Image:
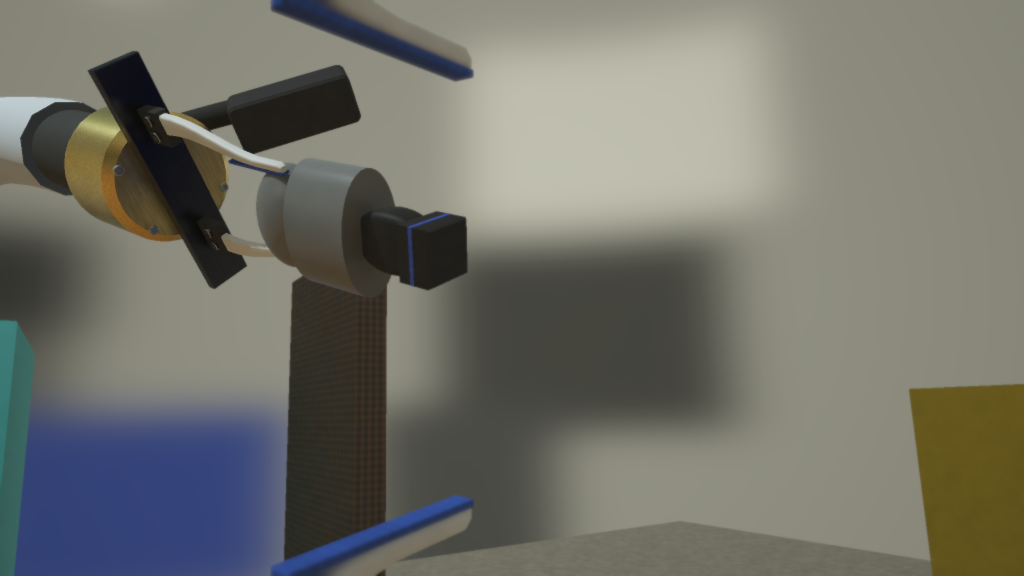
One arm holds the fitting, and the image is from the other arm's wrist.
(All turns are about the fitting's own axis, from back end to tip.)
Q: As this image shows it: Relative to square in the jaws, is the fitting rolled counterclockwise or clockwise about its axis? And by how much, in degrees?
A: 19.2 degrees clockwise
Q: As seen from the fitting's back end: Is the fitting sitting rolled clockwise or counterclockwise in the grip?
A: counterclockwise
